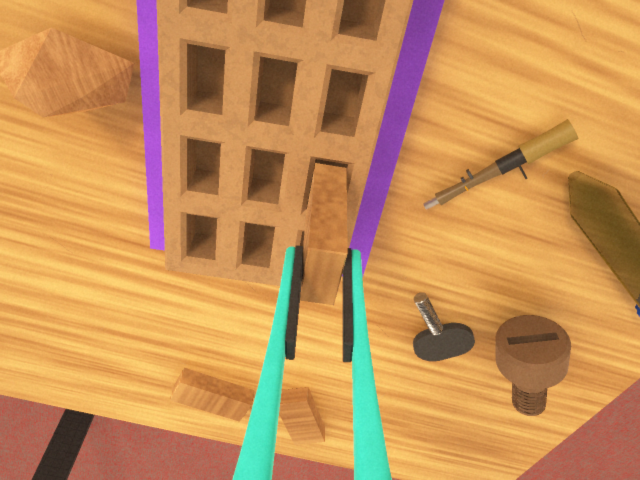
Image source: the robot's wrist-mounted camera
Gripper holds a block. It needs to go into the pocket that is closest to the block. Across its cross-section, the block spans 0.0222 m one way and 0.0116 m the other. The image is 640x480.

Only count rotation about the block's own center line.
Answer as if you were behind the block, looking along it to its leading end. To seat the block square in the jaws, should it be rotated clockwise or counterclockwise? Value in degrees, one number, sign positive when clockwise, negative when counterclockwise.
-8
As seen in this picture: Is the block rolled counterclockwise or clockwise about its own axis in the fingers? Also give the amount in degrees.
clockwise, 8 degrees
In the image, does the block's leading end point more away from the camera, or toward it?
away
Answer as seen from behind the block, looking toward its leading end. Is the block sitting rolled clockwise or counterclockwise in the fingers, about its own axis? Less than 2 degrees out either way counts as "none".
clockwise
